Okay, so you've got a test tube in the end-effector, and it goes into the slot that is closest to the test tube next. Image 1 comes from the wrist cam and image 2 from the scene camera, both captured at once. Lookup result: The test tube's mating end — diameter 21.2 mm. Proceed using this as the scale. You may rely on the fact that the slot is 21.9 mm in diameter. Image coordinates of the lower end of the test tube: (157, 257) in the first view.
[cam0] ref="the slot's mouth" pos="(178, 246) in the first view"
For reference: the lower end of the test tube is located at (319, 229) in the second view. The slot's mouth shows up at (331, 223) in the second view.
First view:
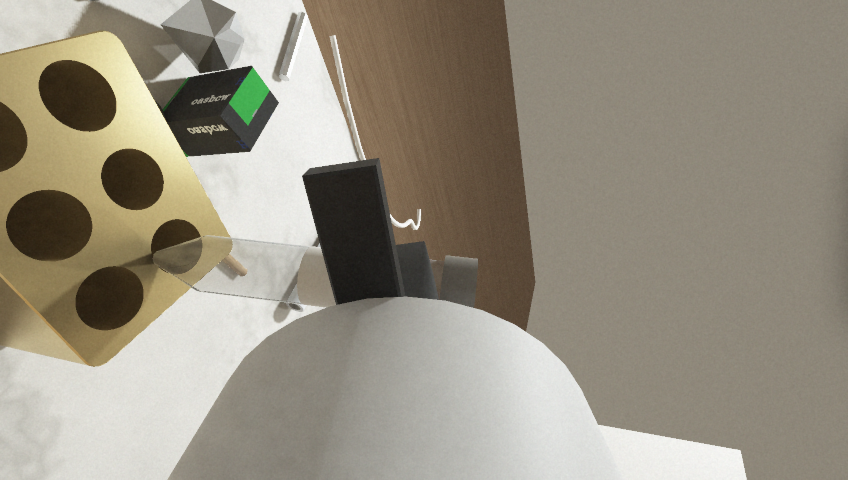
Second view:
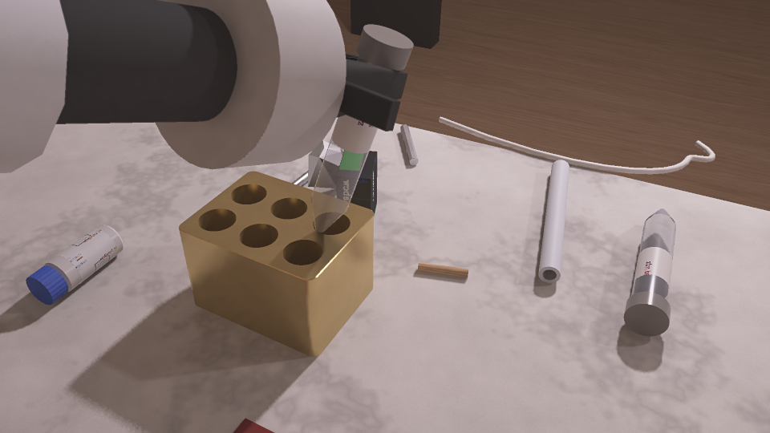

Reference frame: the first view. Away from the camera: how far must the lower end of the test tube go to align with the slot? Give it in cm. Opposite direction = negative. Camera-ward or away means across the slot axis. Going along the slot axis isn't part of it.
+0.9
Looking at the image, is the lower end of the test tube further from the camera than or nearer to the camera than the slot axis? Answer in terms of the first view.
Nearer
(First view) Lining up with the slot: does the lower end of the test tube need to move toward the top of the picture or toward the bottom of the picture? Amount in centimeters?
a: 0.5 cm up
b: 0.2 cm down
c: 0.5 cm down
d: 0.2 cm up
a
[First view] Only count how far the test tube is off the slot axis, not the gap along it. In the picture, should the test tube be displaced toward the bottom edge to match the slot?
No
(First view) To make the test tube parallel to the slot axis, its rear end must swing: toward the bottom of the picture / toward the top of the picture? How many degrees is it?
Up, 3.5°
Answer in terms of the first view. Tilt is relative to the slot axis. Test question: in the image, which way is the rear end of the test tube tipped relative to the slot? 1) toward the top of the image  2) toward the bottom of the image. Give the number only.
2
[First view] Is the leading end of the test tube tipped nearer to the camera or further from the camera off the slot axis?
Nearer
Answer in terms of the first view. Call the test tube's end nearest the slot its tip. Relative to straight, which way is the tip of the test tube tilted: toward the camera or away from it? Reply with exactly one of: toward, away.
toward
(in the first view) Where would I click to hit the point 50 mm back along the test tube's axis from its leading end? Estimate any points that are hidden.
(285, 272)
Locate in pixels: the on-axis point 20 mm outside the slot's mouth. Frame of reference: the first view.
(214, 248)
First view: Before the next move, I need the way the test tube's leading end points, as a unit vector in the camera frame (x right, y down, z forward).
[-0.99, -0.11, 0.09]
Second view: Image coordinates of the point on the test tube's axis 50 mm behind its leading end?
(345, 156)
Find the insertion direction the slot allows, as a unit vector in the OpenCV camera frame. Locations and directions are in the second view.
[-0.02, 0.80, 0.60]
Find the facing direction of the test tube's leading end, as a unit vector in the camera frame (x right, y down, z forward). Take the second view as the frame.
[-0.33, 0.79, 0.52]
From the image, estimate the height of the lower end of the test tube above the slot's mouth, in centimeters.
0.1 cm
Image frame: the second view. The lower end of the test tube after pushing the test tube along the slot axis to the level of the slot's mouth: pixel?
(319, 231)
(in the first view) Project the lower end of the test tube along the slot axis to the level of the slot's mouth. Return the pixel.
(156, 257)
